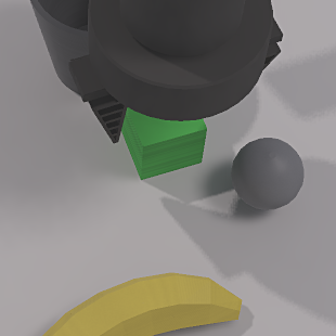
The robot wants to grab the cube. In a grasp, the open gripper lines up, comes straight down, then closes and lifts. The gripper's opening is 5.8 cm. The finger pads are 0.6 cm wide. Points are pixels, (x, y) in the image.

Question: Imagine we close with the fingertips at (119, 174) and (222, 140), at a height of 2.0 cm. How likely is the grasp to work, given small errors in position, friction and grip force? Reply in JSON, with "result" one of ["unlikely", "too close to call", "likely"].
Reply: {"result": "too close to call"}
